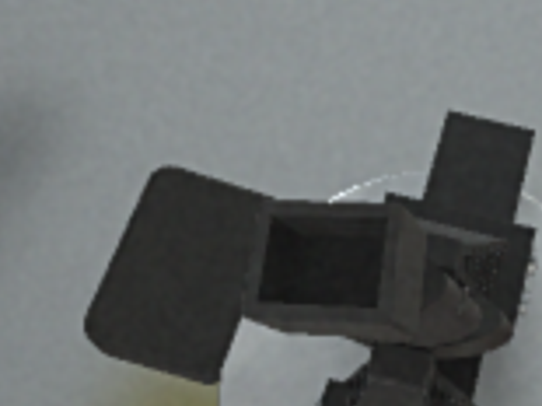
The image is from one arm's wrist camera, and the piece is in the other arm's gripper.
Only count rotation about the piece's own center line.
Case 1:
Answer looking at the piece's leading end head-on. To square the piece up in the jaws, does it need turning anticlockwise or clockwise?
clockwise

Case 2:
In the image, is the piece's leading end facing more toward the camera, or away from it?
toward
